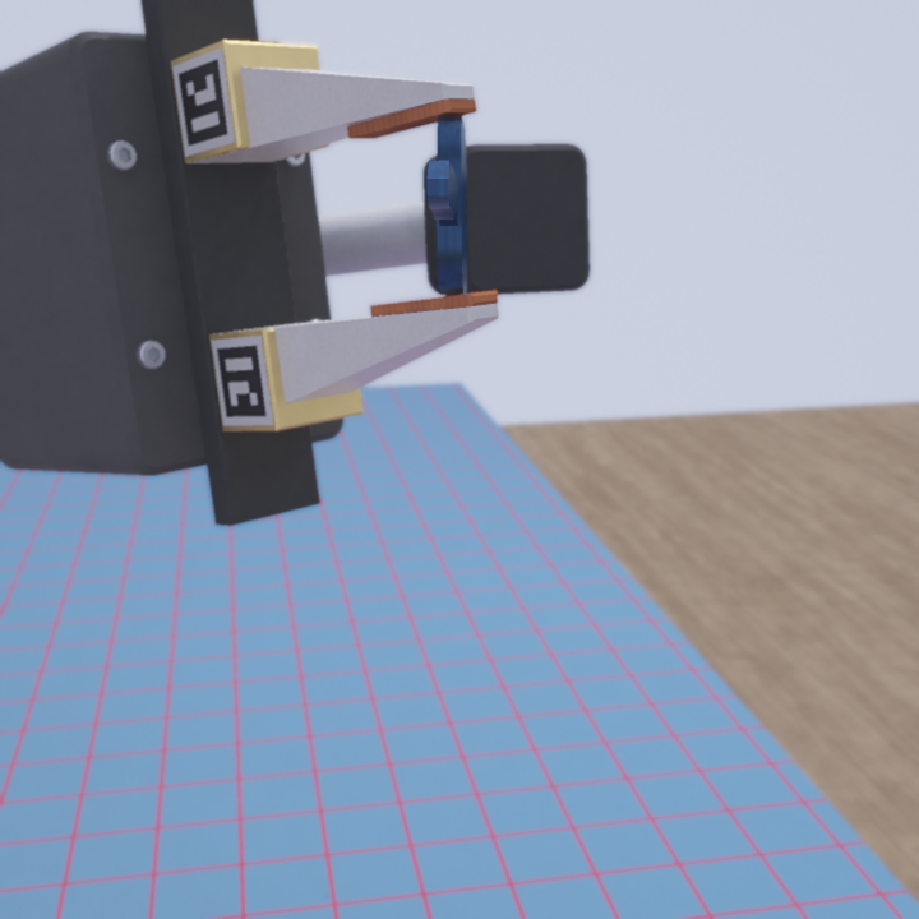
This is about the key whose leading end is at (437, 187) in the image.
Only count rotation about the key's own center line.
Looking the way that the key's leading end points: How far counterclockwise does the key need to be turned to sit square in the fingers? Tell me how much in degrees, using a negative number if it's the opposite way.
-6
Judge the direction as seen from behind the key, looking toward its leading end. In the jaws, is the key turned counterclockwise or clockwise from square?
counterclockwise
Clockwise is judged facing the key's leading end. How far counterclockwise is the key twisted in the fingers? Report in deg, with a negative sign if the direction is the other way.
-6
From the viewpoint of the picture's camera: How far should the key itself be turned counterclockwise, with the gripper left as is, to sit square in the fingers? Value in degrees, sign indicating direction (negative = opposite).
6
